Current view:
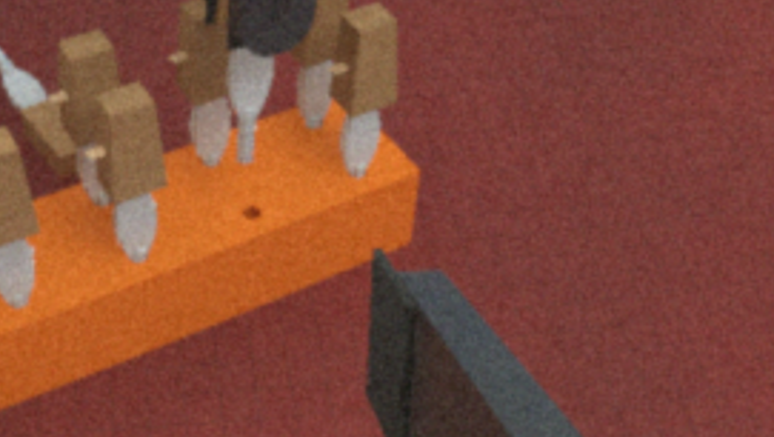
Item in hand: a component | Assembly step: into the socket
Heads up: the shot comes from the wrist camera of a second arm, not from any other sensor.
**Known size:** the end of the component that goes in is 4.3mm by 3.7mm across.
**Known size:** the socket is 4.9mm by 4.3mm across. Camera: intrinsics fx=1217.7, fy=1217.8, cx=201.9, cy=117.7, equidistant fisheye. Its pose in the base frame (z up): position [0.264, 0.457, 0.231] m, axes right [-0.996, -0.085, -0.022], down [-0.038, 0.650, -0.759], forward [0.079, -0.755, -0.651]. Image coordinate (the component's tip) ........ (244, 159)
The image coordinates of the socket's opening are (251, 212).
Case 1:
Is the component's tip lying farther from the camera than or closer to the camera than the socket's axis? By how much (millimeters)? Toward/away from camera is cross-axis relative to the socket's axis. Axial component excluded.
0.7 mm closer
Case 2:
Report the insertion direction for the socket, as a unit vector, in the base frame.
[0.00, 0.00, -1.00]
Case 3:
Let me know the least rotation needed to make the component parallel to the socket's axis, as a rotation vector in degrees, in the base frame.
[-6, 3, 0]
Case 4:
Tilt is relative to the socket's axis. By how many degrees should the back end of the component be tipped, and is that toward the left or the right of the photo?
2.8°, toward the left.
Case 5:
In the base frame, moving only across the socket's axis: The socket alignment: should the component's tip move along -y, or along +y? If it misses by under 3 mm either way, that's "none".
none
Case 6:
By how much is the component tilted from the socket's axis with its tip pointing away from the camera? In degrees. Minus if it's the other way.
-5.4
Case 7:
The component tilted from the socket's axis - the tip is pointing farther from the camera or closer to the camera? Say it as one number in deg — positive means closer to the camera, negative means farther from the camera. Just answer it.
5.4
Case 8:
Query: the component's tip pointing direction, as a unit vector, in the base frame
[0.04, 0.10, -0.99]
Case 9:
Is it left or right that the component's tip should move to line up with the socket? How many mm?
1.6 mm right
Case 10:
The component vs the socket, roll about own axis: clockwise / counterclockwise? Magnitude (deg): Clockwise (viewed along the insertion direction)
Hard to tell from this view: somewhere between 11.0° clockwise and 41.0° counterclockwise. I'd look again from closer, or from another side.
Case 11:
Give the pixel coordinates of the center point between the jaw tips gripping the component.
(252, 29)
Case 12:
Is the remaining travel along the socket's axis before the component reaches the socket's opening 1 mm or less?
No
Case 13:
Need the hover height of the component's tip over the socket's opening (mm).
17.7
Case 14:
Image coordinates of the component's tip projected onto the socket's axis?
(251, 156)
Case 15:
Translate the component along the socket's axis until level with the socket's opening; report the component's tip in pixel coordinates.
(244, 214)
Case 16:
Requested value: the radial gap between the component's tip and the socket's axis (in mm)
1.8
